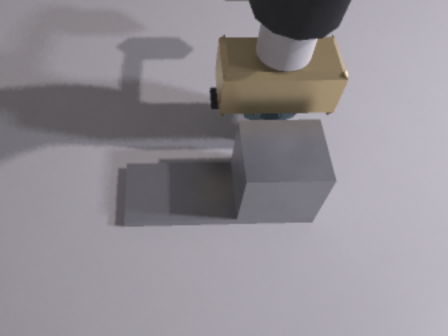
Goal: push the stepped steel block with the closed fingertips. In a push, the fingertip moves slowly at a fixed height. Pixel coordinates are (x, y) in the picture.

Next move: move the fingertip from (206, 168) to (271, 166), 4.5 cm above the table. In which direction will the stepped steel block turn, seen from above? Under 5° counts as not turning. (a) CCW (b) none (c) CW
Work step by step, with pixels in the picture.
In the picture, it goes mostly right.
The center of mass is at (260, 176). Projected to the push's height, it's at (263, 166).
The push's line passes through the center of mass.
Pushing right, through the center of mass, slides it with almost no turn.
Answer: b
